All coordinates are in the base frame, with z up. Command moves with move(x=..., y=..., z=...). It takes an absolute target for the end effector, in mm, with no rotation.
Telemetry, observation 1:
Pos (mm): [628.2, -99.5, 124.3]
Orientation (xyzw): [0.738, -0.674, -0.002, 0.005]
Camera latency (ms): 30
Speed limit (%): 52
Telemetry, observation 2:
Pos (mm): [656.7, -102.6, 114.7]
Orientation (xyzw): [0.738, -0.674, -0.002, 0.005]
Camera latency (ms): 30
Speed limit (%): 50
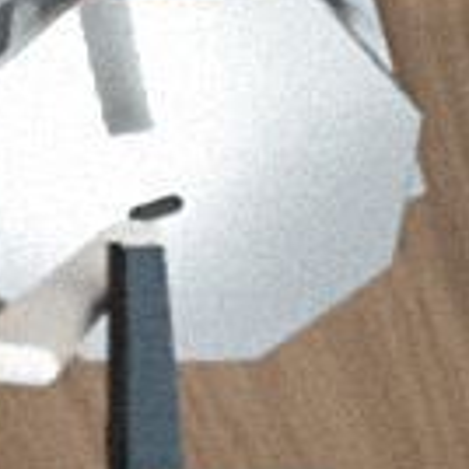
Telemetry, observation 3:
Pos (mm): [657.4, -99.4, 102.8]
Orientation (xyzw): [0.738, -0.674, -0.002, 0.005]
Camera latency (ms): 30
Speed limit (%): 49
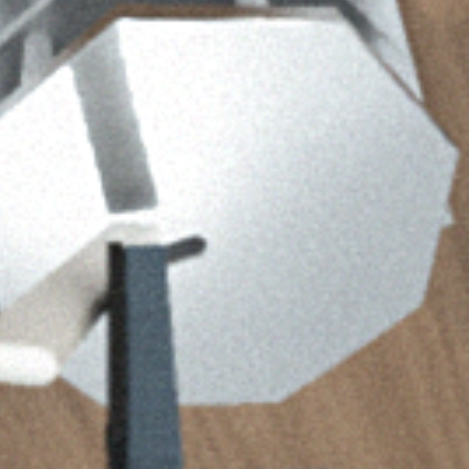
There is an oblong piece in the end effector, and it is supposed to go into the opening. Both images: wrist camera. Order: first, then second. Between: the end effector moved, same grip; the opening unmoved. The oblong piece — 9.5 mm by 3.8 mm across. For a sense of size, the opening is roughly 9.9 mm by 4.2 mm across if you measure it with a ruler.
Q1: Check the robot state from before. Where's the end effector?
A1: [657.4, -99.4, 102.8]

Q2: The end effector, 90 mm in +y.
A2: move(x=657.4, y=-9.4, z=102.8)

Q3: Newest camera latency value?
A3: 30 ms
